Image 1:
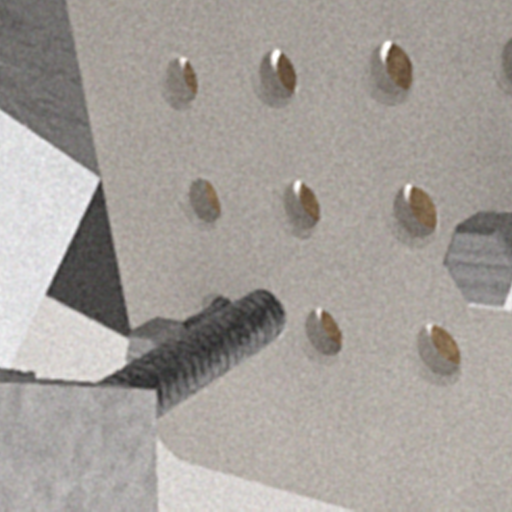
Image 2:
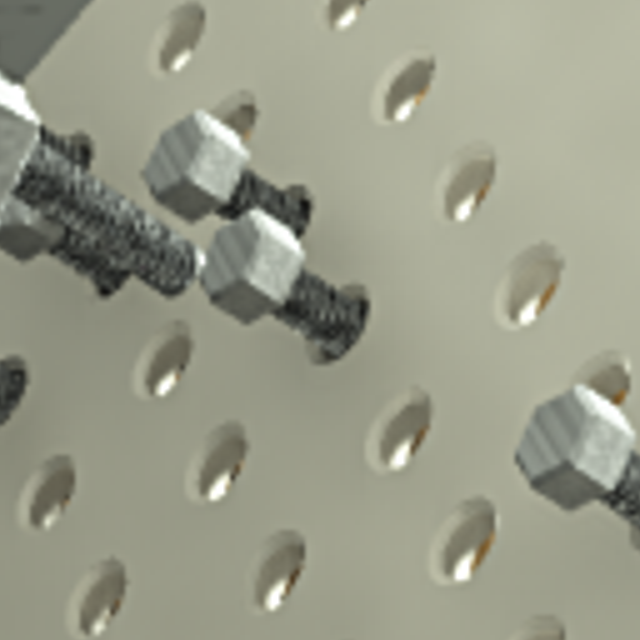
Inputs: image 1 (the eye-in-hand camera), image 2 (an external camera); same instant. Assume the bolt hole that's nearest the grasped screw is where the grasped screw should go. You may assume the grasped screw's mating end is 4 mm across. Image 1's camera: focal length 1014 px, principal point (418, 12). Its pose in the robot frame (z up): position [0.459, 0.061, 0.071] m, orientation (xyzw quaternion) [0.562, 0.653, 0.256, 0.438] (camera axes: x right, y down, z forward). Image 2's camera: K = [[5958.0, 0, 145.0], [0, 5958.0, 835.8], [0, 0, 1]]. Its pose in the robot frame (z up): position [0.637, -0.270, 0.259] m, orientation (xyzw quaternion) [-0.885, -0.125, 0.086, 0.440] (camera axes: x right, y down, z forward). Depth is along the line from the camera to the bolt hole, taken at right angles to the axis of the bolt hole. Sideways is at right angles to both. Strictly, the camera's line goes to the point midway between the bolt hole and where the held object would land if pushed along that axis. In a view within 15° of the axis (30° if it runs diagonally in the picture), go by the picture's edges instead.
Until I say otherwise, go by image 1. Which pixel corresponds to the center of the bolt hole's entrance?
(410, 214)
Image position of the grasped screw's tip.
(267, 313)
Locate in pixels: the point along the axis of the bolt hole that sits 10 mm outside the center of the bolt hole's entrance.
(338, 255)
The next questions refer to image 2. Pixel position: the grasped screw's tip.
(184, 273)
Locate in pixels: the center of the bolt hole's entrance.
(398, 429)
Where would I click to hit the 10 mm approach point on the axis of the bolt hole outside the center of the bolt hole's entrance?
(291, 360)
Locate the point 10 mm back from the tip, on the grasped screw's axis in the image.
(69, 196)
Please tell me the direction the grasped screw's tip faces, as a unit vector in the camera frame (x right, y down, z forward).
[0.74, 0.44, 0.51]
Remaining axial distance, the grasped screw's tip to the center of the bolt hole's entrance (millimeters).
19.8 mm
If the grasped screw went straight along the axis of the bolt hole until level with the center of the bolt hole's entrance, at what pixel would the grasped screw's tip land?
(398, 412)
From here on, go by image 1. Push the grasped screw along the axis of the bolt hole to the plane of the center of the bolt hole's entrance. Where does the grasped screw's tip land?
(423, 221)
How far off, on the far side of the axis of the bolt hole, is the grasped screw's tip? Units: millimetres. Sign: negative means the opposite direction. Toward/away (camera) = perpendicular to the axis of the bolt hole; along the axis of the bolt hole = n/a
-0.9
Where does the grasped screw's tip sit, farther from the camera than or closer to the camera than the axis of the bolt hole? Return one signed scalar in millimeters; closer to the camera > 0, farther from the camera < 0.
0.9
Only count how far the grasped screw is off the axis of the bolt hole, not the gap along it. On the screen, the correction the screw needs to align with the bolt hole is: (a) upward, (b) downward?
(a) upward
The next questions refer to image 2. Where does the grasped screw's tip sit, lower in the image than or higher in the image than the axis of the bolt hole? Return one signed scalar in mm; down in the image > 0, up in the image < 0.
-1.0
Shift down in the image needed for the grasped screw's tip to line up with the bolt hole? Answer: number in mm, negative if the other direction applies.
1.0
